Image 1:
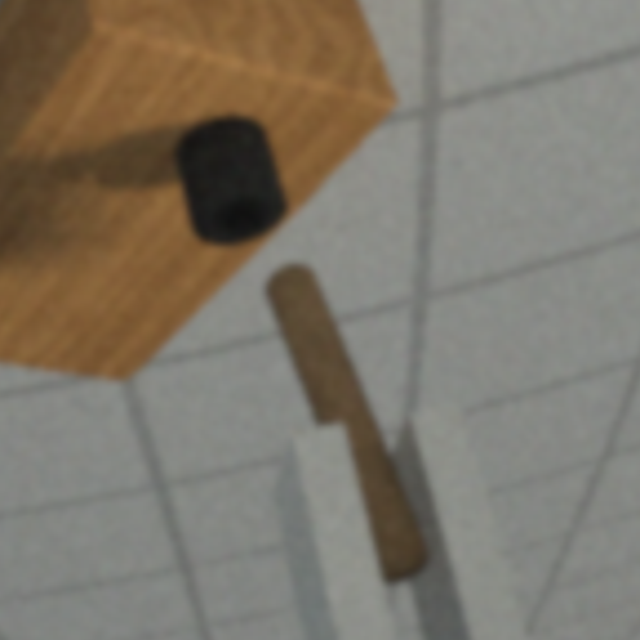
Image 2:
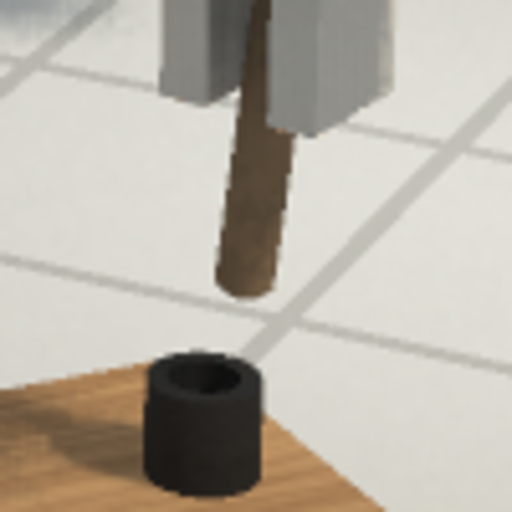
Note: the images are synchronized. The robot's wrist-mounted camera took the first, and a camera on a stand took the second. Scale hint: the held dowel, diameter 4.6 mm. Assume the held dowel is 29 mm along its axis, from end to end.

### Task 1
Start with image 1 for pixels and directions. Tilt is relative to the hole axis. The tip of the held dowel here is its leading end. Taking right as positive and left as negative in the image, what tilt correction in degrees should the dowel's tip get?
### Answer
6.5°

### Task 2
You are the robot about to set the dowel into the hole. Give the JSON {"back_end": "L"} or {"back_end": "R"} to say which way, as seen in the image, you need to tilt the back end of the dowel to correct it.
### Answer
{"back_end": "L"}

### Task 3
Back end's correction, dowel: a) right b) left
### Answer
b

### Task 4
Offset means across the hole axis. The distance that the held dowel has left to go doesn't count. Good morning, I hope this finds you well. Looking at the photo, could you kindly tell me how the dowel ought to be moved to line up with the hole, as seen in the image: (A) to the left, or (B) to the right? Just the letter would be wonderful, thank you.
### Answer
A

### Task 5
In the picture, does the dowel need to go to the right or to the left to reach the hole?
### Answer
It needs to go to the left.

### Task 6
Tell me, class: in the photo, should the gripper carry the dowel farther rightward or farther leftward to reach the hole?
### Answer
It should carry it farther leftward.
